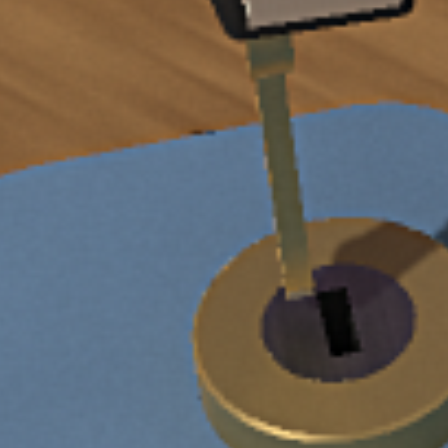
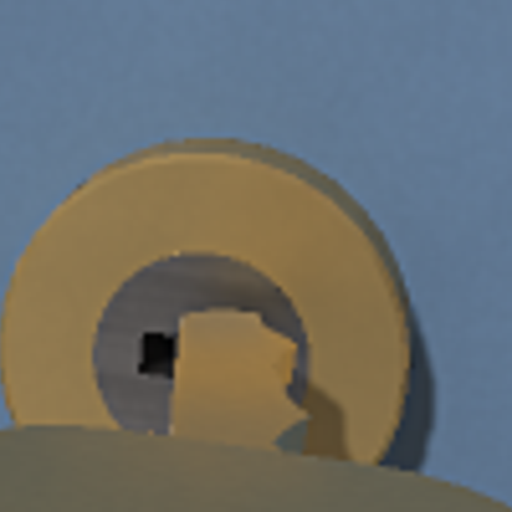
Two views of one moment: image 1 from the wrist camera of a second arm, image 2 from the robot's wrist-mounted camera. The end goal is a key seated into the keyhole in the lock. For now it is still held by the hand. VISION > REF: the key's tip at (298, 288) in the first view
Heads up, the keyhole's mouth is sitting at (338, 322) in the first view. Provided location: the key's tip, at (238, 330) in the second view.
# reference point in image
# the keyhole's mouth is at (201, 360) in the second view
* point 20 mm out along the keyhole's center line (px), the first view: (318, 159)
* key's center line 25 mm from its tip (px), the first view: (265, 56)
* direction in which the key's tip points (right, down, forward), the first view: [0.03, 0.79, 0.61]
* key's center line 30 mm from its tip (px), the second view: (241, 483)
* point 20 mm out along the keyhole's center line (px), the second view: (155, 450)
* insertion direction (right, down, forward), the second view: [0.08, -0.29, 0.95]
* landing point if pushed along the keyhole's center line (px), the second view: (243, 320)
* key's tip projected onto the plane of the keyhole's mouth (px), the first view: (301, 309)

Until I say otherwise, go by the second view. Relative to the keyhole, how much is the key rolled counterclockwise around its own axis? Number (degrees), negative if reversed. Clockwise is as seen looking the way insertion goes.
-2

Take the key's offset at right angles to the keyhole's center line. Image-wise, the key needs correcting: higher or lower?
Lower

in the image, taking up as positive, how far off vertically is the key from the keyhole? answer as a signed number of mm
+2.5 mm

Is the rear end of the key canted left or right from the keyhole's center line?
right

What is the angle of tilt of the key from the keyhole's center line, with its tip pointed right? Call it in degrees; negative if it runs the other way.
-6

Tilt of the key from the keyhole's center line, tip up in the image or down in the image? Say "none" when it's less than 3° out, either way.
none
